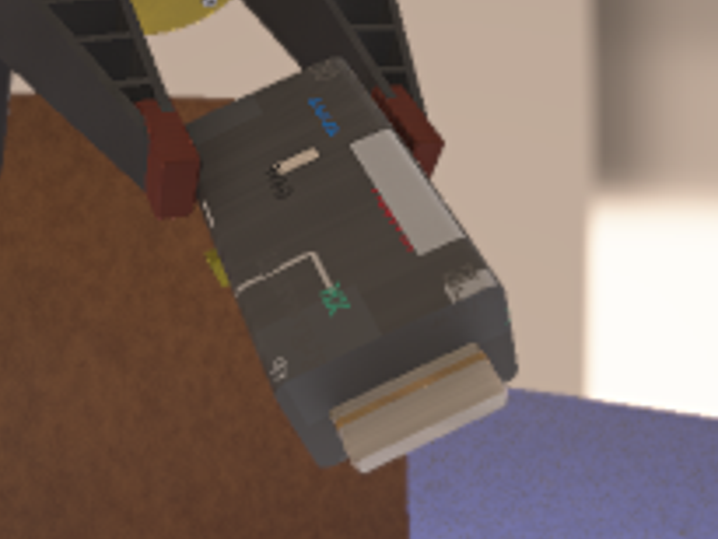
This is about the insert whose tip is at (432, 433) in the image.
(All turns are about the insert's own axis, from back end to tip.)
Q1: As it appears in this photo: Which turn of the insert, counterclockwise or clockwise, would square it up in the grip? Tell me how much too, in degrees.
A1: Clockwise, 28.1°
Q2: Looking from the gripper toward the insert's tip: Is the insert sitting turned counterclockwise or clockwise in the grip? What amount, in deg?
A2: Clockwise, 28.1°
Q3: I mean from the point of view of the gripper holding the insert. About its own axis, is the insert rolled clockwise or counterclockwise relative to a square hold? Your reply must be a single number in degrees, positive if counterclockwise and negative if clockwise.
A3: -28.1
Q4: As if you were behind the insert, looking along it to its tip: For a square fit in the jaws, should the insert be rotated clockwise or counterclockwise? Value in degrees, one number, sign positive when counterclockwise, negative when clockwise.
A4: 28.1
